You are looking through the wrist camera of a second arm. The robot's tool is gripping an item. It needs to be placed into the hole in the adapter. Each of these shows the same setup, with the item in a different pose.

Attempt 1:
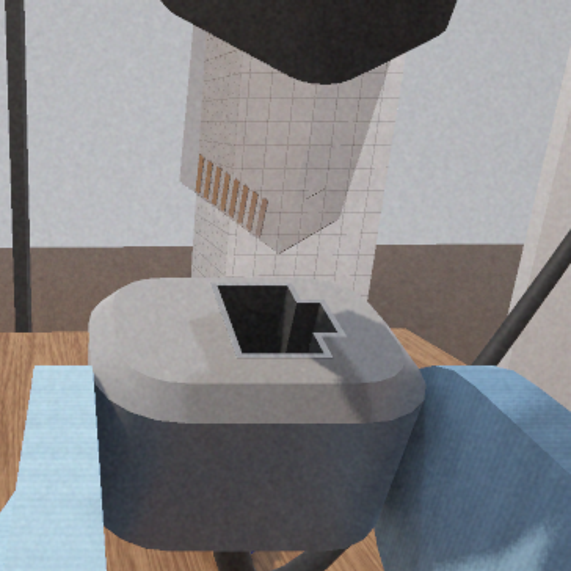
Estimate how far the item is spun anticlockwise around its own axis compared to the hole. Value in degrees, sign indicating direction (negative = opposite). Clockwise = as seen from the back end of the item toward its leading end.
34

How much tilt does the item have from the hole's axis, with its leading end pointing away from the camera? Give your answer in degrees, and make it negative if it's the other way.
17

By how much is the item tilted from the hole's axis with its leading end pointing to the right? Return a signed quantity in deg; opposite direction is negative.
-2

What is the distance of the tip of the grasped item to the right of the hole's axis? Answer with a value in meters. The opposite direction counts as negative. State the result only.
-0.0026

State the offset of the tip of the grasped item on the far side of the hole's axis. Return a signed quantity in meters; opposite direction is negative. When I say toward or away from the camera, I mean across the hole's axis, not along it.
0.0001

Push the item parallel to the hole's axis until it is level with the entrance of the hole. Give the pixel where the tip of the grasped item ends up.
[237, 312]

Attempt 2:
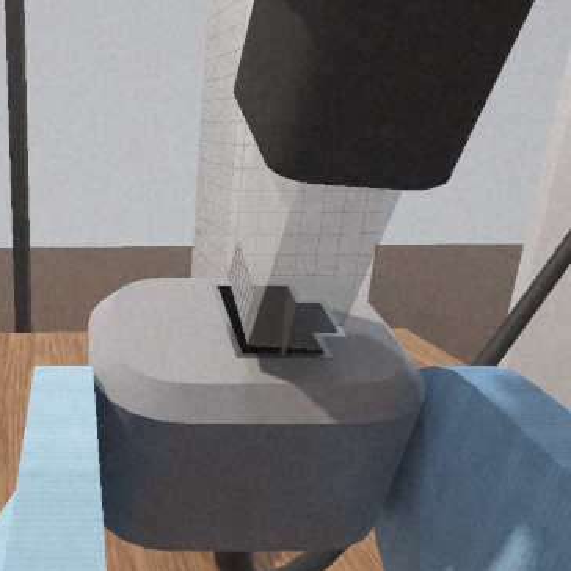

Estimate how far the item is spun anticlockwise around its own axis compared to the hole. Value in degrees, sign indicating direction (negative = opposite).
0

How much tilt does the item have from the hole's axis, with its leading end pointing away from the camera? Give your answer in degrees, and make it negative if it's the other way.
5

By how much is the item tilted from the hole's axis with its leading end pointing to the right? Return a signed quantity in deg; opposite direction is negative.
-6

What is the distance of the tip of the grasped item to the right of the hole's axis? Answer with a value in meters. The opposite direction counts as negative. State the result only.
0.0003

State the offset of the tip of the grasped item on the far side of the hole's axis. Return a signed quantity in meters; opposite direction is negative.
-0.0020

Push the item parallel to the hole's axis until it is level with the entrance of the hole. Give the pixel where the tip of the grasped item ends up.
[267, 329]
